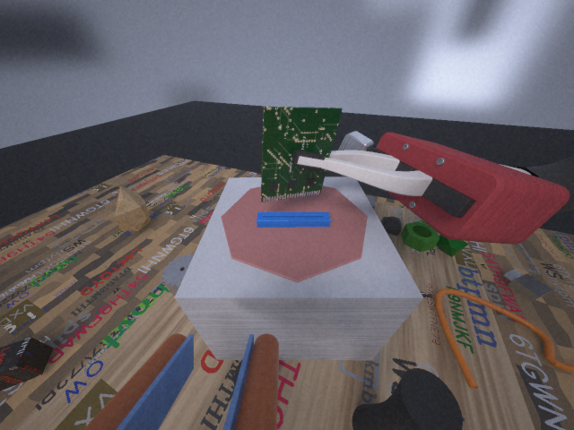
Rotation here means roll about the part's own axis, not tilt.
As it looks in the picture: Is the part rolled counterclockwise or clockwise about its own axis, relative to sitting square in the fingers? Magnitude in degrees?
11 deg counterclockwise
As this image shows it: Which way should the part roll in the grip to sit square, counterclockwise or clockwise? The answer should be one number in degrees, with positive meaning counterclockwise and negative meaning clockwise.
-11
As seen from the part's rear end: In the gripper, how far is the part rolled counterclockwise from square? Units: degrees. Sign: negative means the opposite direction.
11
